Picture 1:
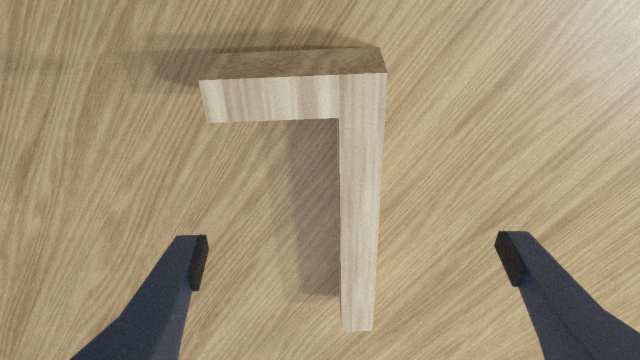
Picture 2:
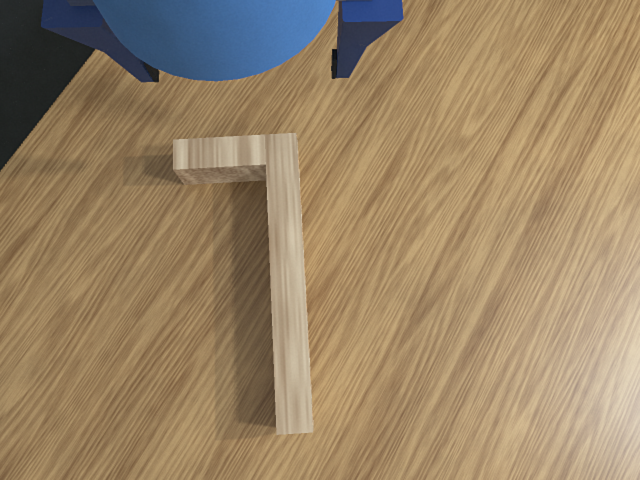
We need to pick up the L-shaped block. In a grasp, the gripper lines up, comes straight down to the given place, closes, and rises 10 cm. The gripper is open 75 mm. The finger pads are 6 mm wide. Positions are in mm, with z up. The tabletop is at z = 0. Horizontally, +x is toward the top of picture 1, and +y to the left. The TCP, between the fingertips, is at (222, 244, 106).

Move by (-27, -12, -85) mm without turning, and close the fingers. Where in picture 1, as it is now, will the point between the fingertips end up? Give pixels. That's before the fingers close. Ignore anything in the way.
(362, 146)

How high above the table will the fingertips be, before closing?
21 mm

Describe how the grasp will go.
It's held firmly, and lifts cleanly.

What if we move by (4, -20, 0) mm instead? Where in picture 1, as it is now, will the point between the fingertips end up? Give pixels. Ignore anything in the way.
(431, 228)

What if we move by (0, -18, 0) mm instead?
(421, 238)
